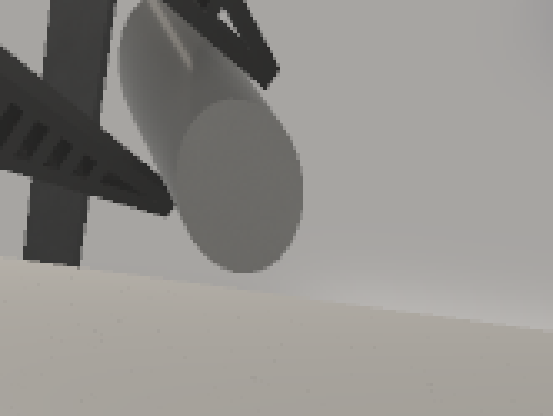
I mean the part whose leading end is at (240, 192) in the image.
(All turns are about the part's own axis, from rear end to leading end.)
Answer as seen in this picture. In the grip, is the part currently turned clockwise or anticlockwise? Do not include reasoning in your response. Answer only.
Clockwise
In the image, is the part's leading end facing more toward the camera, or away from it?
Toward
